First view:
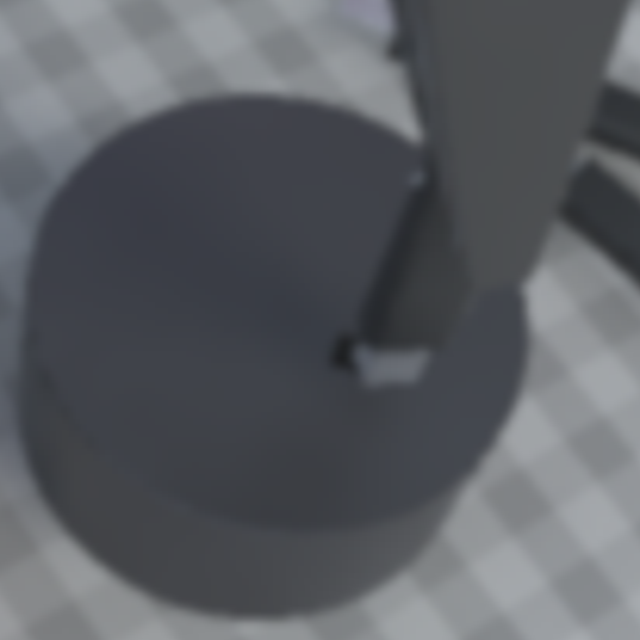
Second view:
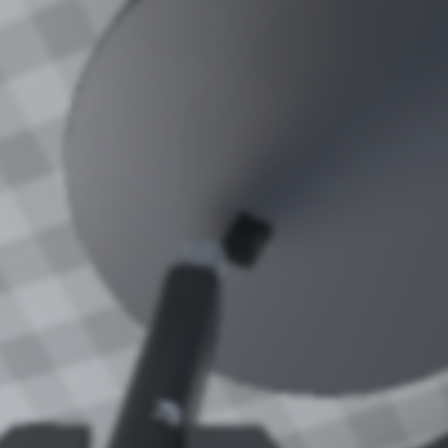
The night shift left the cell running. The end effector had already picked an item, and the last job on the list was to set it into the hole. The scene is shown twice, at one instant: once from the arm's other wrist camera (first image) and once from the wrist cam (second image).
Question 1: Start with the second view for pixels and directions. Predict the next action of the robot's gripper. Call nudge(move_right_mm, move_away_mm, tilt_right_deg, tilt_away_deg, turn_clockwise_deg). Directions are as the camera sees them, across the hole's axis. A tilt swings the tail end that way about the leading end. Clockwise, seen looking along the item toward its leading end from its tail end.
nudge(3.6, -1.5, 0, 0, 24)
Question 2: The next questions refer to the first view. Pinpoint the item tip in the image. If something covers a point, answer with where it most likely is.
[386, 366]
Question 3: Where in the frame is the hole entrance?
[363, 356]
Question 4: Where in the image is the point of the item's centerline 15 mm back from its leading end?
[419, 296]
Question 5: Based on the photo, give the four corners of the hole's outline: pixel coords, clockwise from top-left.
[339, 330], [395, 348], [386, 382], [329, 364]
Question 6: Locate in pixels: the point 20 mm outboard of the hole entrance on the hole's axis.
[404, 263]
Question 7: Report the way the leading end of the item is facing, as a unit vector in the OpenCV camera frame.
[-0.26, 0.45, 0.85]
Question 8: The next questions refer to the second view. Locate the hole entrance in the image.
[244, 240]
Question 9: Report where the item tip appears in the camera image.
[203, 265]
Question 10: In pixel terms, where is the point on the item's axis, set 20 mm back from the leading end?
[175, 364]
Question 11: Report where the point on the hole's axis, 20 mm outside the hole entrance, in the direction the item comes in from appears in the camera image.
[222, 334]
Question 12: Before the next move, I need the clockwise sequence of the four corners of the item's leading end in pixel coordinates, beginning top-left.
[185, 239], [223, 242], [222, 290], [185, 287]
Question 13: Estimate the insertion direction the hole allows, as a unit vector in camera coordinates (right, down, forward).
[0.15, -0.23, 0.96]
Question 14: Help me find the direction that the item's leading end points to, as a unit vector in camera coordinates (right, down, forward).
[0.15, -0.23, 0.96]
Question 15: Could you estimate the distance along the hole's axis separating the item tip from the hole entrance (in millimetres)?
4.9
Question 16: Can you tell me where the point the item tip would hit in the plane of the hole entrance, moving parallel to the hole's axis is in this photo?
[209, 244]
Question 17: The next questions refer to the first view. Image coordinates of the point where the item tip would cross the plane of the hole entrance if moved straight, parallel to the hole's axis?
[376, 387]
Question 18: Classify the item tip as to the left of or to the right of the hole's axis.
Right
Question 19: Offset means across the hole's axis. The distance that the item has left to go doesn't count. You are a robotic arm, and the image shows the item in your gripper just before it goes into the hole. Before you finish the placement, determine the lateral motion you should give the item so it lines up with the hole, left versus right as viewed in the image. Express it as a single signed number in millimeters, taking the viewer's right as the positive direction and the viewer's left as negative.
-2.7 mm
